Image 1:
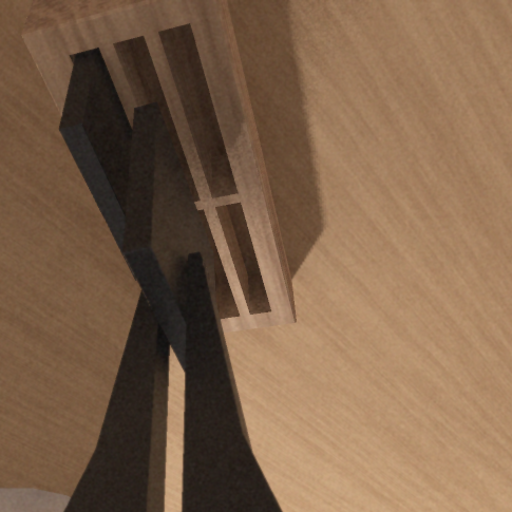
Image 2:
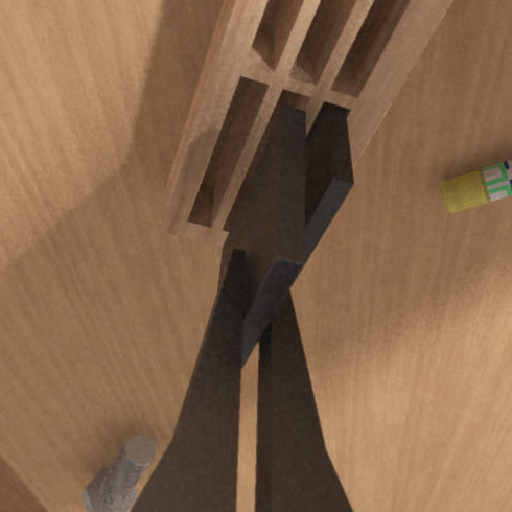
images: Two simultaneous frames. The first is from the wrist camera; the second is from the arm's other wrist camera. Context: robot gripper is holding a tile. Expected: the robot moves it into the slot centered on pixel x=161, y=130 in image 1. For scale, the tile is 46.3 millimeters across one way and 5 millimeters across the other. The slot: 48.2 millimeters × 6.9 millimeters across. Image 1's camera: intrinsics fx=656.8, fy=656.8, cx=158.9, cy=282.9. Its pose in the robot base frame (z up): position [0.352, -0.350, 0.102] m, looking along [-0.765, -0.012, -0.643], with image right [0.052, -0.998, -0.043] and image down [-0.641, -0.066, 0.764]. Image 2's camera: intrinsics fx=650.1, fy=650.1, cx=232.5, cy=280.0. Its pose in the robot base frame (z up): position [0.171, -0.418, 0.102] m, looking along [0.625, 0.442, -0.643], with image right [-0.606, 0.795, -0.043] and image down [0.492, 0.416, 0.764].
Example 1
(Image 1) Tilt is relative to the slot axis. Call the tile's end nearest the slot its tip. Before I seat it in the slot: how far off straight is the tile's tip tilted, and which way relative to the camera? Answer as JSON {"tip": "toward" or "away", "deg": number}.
{"tip": "away", "deg": 2}
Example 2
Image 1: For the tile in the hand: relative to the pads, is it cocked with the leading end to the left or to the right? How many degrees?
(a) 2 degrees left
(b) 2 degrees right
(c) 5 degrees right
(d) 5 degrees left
a
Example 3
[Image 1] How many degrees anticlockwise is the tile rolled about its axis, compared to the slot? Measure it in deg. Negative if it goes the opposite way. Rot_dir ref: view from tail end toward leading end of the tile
1
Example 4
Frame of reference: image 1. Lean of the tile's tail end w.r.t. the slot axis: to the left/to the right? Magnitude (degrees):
right, 1 degree
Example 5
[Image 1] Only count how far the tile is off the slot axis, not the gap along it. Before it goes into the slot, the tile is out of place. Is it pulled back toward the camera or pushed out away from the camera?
Pushed out
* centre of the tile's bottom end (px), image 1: (178, 188)
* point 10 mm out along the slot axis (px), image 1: (159, 157)
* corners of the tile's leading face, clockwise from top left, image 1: (134, 107), (157, 101), (213, 253), (194, 257)
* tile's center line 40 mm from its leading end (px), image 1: (177, 325)
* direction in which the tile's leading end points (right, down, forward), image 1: [0.02, -0.75, 0.67]
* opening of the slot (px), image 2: (261, 170)
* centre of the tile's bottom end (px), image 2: (259, 186)
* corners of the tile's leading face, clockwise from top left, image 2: (283, 103), (306, 110), (240, 251), (222, 246)
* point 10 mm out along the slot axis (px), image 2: (261, 197)
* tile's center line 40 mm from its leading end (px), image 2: (249, 327)
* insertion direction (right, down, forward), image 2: [0.04, -0.76, 0.64]
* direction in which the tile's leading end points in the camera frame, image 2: [0.08, -0.77, 0.63]
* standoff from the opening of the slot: 13.9 mm
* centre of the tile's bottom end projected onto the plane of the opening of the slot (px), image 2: (260, 148)
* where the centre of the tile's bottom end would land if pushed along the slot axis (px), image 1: (179, 149)
